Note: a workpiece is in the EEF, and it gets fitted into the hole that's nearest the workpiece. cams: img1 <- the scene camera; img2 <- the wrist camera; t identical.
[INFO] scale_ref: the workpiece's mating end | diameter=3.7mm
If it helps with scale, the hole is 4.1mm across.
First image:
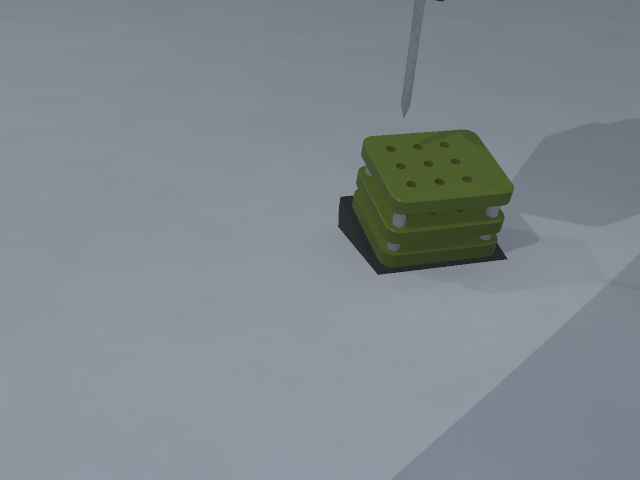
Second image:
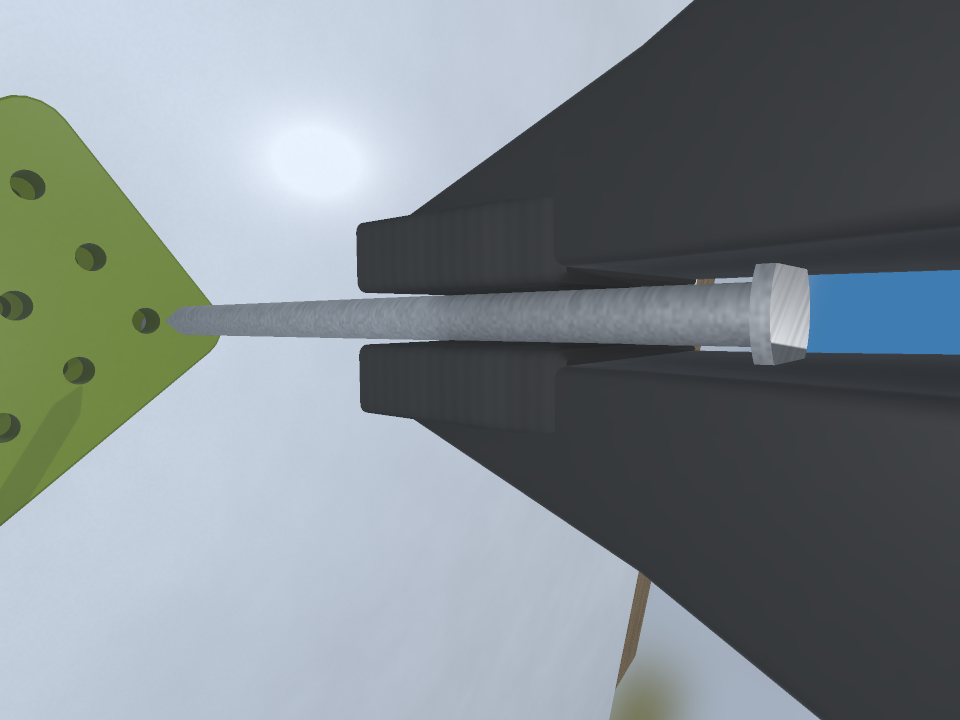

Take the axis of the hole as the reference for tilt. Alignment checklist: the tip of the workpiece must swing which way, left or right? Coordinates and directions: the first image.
left

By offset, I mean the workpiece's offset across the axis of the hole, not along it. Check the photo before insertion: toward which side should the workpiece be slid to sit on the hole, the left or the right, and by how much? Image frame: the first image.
The left, 3 mm

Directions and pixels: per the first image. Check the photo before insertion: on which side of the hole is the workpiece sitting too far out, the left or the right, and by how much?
The right, 3 mm

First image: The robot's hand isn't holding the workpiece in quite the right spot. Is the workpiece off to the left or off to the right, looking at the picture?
It's off to the right.
